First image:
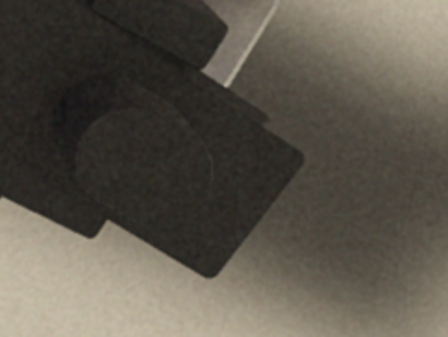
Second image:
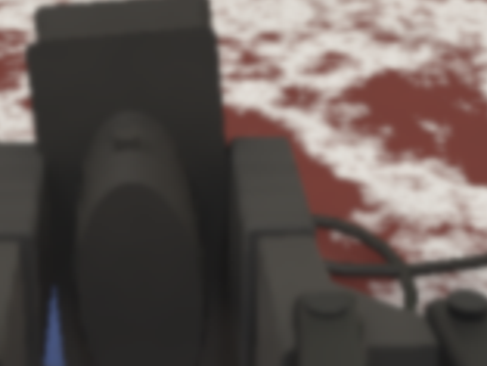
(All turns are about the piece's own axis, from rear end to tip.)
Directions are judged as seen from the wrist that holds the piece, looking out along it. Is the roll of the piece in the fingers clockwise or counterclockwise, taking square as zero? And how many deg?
4° counterclockwise
